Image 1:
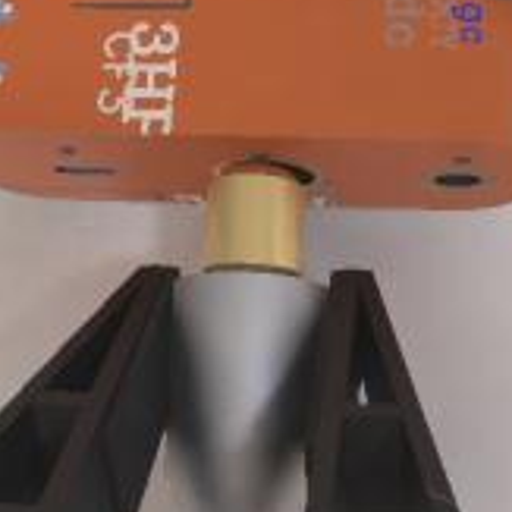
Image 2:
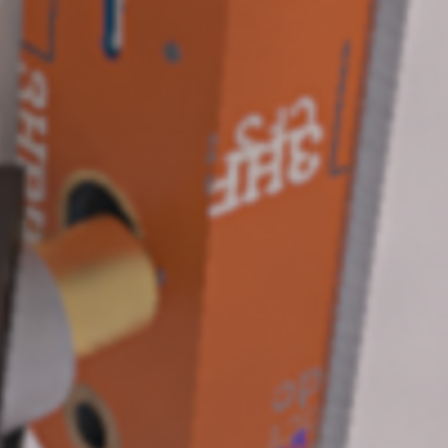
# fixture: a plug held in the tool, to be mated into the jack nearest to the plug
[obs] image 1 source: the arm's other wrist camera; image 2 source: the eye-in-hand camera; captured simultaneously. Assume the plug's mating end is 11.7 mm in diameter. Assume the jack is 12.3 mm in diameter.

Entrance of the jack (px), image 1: (268, 175)
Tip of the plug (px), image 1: (257, 174)
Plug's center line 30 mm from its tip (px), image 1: (246, 424)
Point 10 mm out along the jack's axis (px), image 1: (264, 252)
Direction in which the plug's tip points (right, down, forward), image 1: [0.01, -0.95, 0.33]
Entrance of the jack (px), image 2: (101, 236)
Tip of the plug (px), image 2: (130, 269)
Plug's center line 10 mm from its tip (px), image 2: (48, 302)
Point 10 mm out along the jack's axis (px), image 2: (20, 267)
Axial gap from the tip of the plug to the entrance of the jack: 2.0 mm
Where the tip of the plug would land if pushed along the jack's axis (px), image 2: (146, 262)
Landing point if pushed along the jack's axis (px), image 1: (258, 158)
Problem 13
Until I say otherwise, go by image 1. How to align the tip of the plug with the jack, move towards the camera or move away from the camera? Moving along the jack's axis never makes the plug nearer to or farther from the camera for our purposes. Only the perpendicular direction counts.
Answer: Away
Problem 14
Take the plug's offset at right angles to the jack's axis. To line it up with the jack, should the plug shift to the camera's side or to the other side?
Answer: the other side
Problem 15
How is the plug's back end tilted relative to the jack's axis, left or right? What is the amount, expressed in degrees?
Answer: 0°
